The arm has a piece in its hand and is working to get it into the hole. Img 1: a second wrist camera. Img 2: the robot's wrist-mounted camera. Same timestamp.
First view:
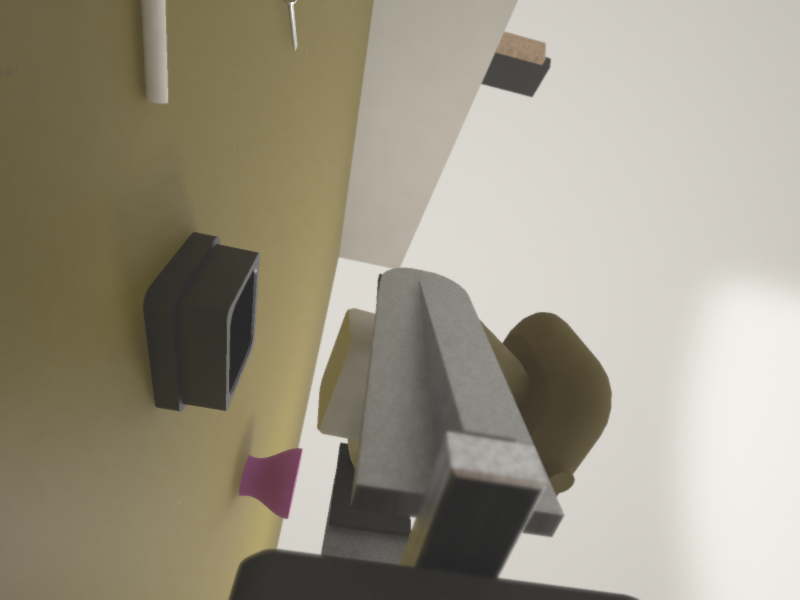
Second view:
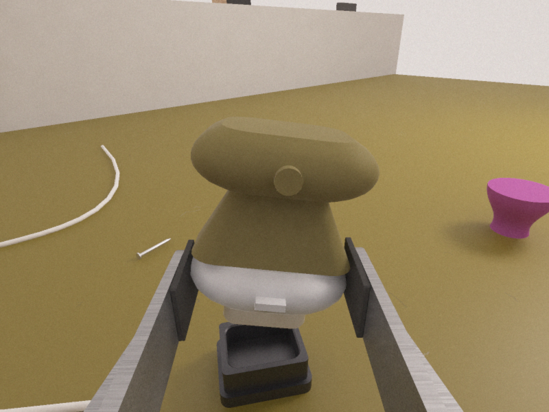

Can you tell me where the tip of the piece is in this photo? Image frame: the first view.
(333, 368)
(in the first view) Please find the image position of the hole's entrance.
(243, 331)
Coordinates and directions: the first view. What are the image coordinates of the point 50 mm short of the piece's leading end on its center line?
(493, 405)
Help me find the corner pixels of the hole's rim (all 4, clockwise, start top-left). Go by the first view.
(257, 263), (252, 343), (229, 399), (230, 314)
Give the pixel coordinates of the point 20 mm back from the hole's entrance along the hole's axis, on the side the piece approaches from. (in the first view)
(314, 344)
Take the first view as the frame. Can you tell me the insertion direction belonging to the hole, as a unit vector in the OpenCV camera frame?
[-0.97, -0.19, -0.12]
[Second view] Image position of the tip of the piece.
(263, 307)
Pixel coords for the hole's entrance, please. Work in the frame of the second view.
(261, 340)
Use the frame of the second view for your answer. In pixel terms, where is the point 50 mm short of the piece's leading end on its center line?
(279, 189)
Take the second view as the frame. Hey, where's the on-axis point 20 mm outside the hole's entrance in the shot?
(260, 306)
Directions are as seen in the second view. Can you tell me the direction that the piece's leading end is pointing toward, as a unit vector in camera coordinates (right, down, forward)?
[-0.12, 0.93, 0.35]
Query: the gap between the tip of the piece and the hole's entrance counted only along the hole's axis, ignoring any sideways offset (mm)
26 mm
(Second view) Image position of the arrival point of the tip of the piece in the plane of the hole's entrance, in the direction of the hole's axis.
(264, 354)
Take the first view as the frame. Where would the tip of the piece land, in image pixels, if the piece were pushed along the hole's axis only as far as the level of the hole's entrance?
(234, 350)
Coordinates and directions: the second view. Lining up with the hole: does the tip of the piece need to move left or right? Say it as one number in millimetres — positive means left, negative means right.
1
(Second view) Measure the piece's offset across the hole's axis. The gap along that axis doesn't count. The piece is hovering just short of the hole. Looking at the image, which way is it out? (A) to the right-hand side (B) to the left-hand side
A
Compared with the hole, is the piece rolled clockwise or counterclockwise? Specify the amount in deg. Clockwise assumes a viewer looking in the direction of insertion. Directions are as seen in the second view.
clockwise, 10°
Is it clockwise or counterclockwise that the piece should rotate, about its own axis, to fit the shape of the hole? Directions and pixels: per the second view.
counterclockwise
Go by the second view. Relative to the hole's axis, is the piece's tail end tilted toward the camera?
no
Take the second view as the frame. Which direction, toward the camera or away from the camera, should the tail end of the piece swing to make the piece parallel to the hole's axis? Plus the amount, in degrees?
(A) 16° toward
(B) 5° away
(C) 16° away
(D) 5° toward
D
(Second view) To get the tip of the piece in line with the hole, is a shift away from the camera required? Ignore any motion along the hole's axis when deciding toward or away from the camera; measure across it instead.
yes
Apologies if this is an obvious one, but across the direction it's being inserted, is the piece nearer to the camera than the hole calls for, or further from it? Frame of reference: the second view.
nearer
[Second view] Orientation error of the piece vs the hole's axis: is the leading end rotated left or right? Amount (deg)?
left, 8°
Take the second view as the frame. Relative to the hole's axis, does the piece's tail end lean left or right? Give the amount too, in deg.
right, 8°
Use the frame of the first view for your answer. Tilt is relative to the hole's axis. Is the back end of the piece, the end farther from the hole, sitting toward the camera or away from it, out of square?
Away from it
